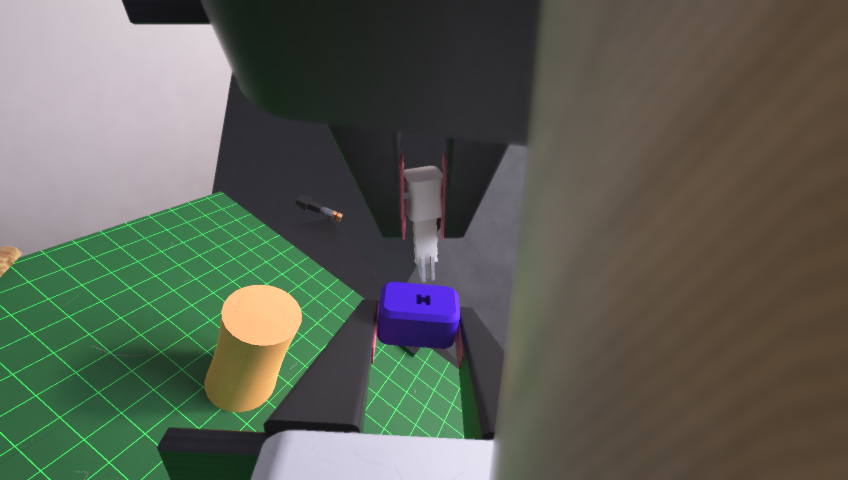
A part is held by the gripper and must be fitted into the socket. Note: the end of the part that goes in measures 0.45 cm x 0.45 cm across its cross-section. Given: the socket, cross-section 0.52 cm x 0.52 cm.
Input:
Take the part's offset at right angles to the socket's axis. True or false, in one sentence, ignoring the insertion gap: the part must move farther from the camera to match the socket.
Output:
True, it must move farther from the camera.
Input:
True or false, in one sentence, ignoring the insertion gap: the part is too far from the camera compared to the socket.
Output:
False, it is not too far from the camera.
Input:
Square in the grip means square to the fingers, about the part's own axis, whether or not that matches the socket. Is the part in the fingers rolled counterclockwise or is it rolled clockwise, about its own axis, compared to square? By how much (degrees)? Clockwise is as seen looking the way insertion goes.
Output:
Unclear from this view: somewhere between 2 degrees clockwise and 27 degrees counterclockwise. I'd look again from closer, or from another side.
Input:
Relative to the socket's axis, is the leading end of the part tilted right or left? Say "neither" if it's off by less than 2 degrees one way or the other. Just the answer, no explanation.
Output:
right
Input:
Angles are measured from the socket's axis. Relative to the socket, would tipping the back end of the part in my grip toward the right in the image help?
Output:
Yes
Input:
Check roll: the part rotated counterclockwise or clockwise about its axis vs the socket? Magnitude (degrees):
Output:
Unclear from this view: somewhere between 12 degrees counterclockwise and 41 degrees counterclockwise. I'd look again from closer, or from another side.
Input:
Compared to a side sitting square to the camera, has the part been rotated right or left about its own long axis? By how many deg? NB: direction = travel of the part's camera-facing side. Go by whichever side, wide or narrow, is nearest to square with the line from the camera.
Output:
Unclear from this view: probably between 1 degree right and 29 degrees right. I'd look again from closer, or from another side.
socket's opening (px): (423, 299)
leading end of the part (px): (426, 277)
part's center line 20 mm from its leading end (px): (424, 229)
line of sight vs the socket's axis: 47 degrees
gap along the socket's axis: 12.2 mm
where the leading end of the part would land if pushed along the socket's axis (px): (422, 302)
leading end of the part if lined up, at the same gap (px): (427, 274)
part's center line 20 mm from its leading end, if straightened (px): (434, 230)
